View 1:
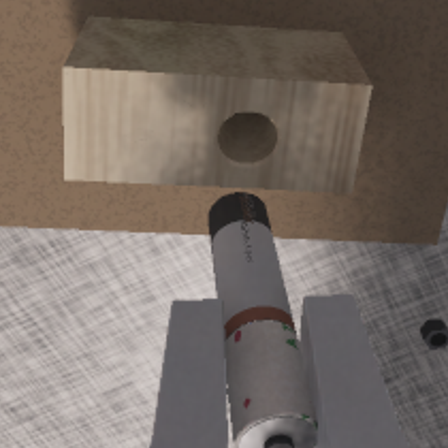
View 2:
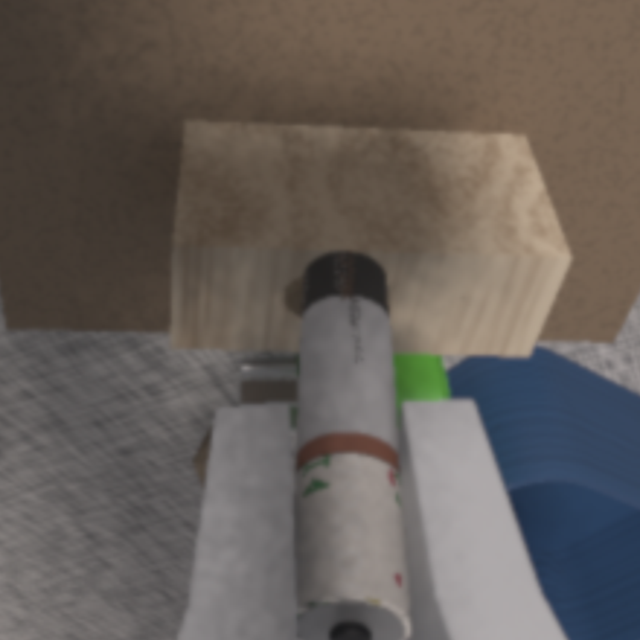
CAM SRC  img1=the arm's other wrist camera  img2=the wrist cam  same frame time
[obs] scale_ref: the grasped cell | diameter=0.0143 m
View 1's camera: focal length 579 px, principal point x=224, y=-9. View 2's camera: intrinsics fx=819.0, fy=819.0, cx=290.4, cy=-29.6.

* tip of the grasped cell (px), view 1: x=237, y=214
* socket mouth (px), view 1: x=247, y=139
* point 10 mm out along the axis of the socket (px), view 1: x=251, y=165
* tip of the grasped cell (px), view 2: x=344, y=278
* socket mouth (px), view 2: x=322, y=299
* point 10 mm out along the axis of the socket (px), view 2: x=325, y=349
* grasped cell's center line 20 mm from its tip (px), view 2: x=346, y=388
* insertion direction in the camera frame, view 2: [-0.03, -0.55, 0.83]
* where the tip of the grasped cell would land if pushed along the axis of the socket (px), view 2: x=341, y=243
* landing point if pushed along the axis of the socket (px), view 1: x=235, y=194
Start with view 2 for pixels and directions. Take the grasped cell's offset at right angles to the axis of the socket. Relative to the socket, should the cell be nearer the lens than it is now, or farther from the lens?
Farther
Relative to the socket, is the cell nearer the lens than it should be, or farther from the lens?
Nearer
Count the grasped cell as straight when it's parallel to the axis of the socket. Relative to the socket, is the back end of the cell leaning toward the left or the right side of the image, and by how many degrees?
Toward the left side, 4.1 degrees
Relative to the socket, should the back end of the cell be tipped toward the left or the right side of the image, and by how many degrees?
Toward the right side, 4.1 degrees
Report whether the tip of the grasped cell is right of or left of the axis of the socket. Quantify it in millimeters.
4 mm right
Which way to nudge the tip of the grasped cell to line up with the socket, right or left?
left
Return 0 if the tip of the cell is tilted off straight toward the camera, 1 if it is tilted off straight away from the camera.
1
